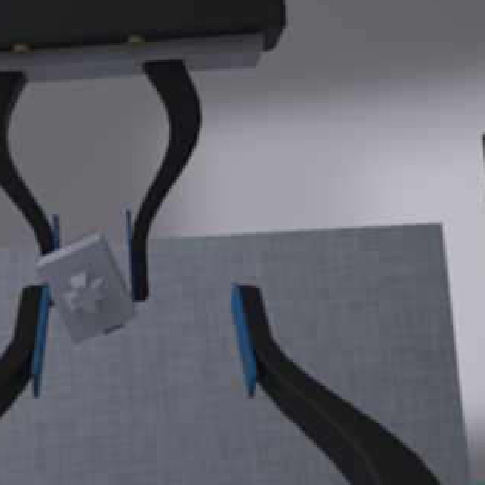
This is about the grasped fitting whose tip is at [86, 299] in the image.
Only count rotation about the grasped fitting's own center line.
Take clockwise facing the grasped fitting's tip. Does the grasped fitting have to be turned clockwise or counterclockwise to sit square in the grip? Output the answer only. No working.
Clockwise

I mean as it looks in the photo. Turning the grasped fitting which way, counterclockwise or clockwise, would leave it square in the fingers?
Clockwise

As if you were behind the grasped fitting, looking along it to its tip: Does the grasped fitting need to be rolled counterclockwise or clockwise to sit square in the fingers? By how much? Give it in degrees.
Counterclockwise, 21°

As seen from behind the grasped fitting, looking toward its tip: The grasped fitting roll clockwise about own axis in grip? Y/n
Yes
